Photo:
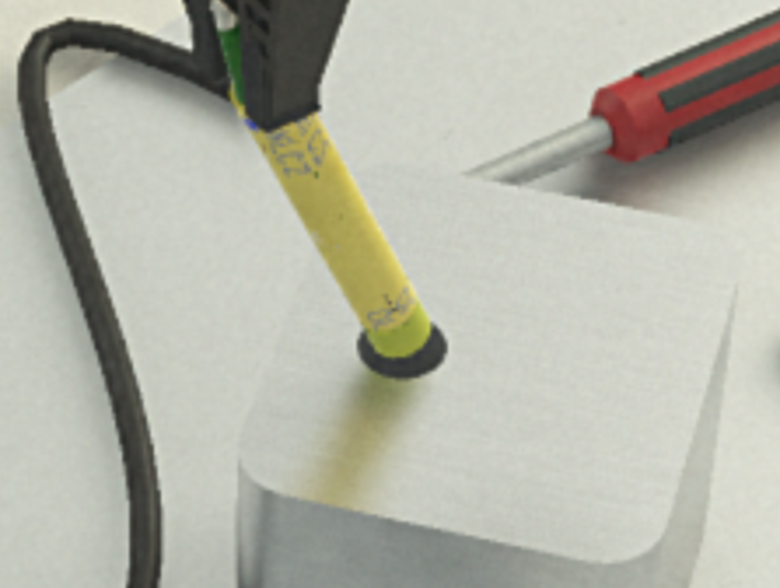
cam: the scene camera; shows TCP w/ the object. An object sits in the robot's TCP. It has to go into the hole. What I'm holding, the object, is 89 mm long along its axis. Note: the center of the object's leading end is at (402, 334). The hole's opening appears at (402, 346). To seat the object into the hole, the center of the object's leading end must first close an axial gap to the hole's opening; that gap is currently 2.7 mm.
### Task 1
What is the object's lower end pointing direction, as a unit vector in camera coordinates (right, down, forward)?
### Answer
[0.38, 0.52, 0.77]
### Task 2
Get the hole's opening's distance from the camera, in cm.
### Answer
63.0 cm
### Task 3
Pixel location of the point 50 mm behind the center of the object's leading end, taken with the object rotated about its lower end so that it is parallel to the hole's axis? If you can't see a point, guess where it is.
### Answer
(413, 106)
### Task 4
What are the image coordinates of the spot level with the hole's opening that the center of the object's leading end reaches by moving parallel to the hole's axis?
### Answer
(402, 346)
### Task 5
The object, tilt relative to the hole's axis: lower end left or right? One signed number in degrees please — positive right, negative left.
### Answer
19
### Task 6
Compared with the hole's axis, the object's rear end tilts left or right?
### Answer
Left
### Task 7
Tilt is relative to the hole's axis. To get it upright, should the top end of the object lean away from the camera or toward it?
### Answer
away
